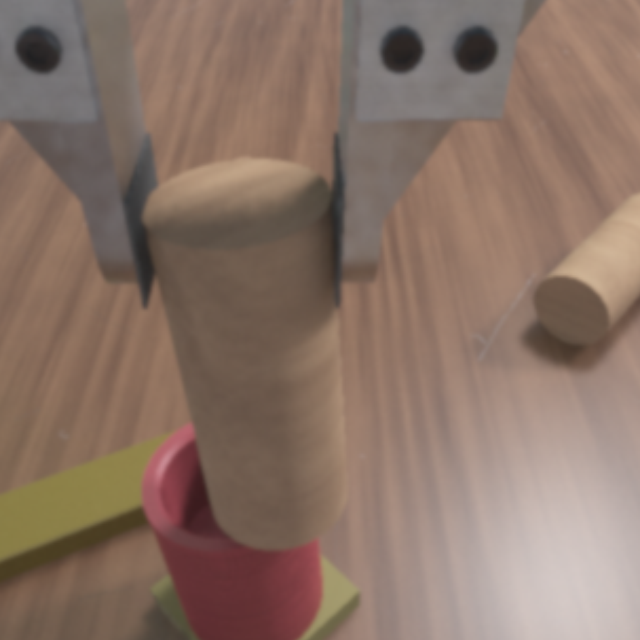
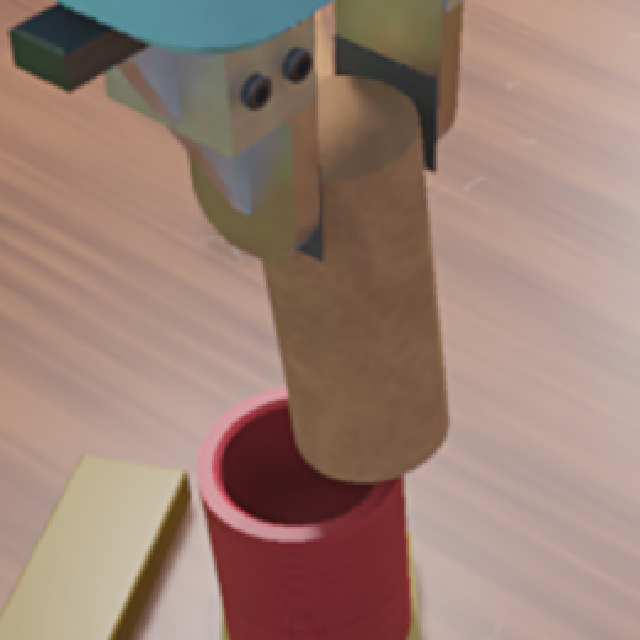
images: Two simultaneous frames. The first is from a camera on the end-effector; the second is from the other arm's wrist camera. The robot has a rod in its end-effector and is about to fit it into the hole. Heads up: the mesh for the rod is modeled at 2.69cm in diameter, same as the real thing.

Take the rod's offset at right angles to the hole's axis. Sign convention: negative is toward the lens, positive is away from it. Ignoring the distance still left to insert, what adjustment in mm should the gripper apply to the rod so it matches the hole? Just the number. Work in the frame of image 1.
9.2
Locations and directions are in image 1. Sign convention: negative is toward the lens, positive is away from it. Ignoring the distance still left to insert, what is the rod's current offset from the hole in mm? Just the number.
-9.2
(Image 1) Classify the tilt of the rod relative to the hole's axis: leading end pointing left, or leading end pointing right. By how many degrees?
1° left
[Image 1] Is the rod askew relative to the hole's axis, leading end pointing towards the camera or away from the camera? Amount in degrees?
4° towards
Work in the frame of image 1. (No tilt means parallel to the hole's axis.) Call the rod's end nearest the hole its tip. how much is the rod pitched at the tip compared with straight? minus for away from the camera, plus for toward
+4°
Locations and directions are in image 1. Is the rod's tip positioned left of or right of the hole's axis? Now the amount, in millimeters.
9.9 mm right
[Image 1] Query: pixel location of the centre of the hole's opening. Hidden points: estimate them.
[226, 475]
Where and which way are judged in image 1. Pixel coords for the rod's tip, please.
[279, 492]
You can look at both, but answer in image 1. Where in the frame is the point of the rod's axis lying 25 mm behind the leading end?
[266, 399]
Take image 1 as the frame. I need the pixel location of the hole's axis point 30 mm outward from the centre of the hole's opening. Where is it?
[201, 372]
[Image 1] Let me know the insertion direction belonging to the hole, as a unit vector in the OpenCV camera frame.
[0.07, 0.73, 0.68]
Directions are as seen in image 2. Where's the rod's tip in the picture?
[372, 424]
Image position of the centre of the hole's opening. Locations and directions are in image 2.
[300, 459]
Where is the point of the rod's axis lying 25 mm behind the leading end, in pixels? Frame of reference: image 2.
[357, 319]
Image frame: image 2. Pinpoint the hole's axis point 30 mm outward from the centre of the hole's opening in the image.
[284, 336]
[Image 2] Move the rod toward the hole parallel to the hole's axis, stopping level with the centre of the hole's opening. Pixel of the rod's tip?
[373, 435]
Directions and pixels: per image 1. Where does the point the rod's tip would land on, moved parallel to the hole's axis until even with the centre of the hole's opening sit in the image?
[281, 500]
